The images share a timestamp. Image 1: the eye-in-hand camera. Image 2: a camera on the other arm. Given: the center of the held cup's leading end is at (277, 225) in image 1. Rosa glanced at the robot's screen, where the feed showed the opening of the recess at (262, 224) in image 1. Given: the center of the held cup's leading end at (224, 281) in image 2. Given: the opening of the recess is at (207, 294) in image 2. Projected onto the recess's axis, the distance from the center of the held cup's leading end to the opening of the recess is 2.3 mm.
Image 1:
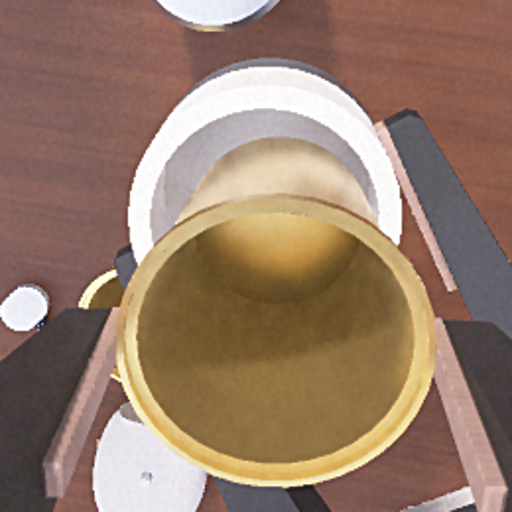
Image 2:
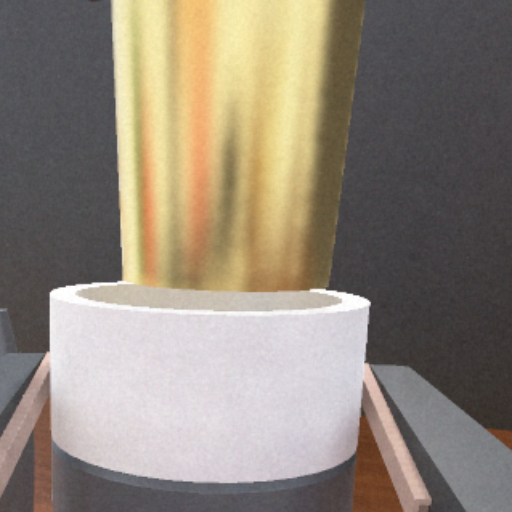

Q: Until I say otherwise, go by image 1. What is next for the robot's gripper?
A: It's lined up and straight, so slide it straight in.

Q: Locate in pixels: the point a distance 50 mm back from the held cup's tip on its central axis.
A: (273, 337)

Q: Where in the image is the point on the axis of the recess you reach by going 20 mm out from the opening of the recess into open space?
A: (259, 260)

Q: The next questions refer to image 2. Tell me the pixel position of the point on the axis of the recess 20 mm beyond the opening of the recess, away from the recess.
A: (212, 167)

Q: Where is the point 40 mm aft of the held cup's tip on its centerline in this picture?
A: (235, 11)

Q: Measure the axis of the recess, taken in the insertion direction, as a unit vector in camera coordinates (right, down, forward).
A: [-0.02, 0.97, 0.22]

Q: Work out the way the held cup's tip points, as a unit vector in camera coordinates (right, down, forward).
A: [-0.02, 0.97, 0.22]

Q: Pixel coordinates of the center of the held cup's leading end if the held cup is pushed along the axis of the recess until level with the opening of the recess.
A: (224, 295)

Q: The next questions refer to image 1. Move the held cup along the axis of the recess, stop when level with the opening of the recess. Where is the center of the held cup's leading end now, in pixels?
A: (277, 221)
